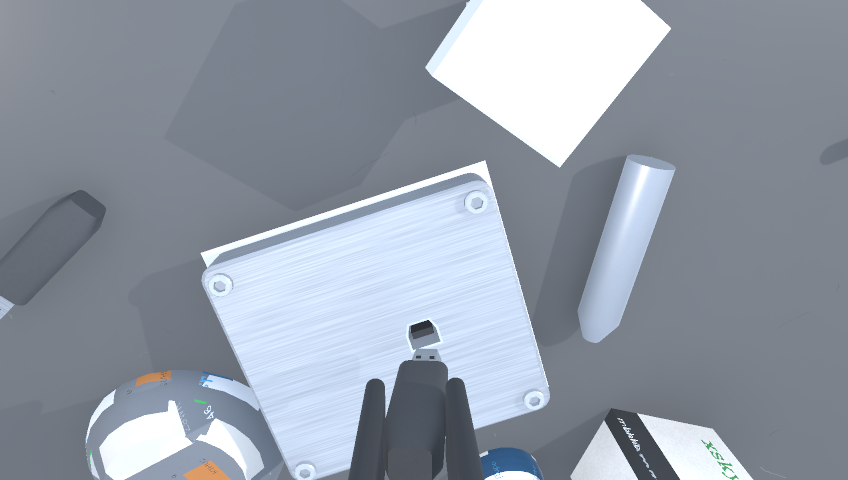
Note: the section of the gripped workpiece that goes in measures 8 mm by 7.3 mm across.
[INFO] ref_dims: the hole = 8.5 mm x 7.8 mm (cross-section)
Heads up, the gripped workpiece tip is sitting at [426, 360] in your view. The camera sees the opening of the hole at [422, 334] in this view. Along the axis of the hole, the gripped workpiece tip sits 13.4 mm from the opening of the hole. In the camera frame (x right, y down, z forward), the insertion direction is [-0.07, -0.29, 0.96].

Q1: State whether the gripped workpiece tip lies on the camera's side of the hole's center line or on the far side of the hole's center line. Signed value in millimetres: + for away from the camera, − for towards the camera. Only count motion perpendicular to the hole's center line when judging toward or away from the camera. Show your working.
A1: Tip at [426, 360], hole at [422, 334]
Gap along the axis ≈ 13.4 mm
Pushed straight in, it lands at [423, 338]
Its miss has a component of 4.6 px away from the camera
Scale that way ≈ 3.09 px/mm
Offset = 4.6 / 3.09 = 1.5 mm
So: 1.5

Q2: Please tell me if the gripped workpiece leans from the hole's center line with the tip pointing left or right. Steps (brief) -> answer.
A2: Tip at [426, 360]
30 mm back along its center line: [417, 418]
If it were straight, that would be at [437, 426]
The difference has a component of 18.3 px left
At about 4.54 px/mm, that's 18.3 / 4.54 = 4.0 mm
Its tail end leans asin(4.0 / 30) = 8° that way, so its tip points right
So: right

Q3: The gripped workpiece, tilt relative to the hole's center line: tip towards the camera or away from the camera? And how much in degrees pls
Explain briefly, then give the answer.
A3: If it were straight, the gripped workpiece would be seen about 29° from end-on
It's seen about 25° from end-on
Its tail end leans 29 - 25 = 4° towards the camera, so its tip points away from the camera
So: 4° away

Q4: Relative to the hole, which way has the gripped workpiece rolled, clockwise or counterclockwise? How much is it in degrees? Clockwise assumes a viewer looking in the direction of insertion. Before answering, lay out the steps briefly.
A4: Across its tip, its midline runs from [412, 360] to [441, 361]
Matched to the hole, that would run from [412, 364] to [440, 357]
So it's rolled about 17° clockwise
So: 17° clockwise

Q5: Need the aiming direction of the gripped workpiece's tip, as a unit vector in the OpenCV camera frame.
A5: [0.08, -0.22, 0.97]
